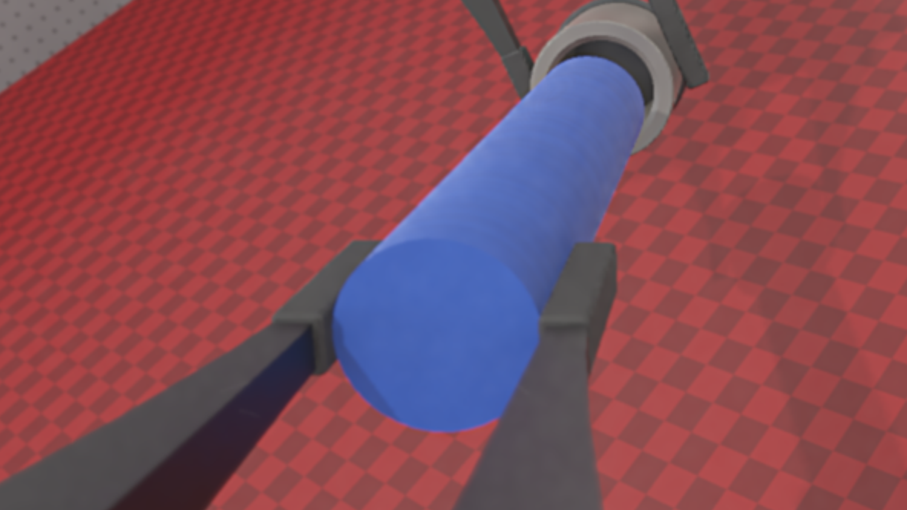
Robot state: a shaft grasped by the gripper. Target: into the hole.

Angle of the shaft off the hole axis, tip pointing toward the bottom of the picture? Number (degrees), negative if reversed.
0.0

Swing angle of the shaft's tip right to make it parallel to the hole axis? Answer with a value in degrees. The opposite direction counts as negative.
0.0

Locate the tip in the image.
(589, 110)

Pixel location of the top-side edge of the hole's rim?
(600, 40)

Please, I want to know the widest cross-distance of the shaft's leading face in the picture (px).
110 px

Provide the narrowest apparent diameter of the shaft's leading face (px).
104 px

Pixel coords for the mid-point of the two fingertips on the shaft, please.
(485, 266)

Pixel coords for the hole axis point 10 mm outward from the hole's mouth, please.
(595, 101)

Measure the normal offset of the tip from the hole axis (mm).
0 mm
